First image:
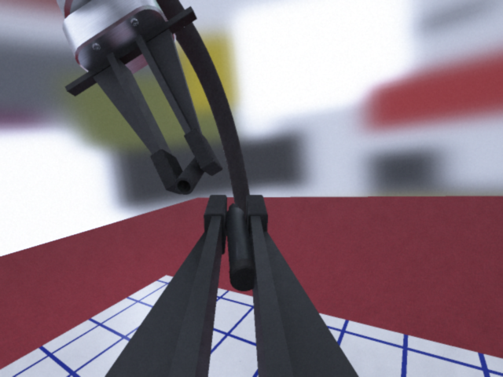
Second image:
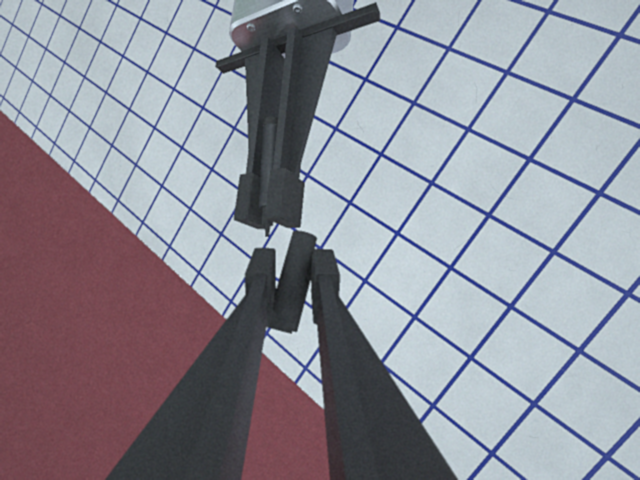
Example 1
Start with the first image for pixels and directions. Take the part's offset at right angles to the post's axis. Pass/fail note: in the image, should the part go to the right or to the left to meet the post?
To the right
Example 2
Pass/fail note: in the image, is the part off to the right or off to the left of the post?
Off to the left
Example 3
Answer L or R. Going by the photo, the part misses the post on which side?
L
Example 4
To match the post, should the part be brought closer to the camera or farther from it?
Farther
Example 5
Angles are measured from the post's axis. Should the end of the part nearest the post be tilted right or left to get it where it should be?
right
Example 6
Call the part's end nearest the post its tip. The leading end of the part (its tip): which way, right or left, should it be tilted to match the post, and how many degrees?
Right, 10.8°
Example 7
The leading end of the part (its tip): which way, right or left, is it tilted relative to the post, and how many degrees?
Left, 10.8°
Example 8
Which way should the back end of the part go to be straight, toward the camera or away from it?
Away from the camera, by 9.3°.
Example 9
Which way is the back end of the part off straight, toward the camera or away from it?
Toward the camera, by 9.3°.
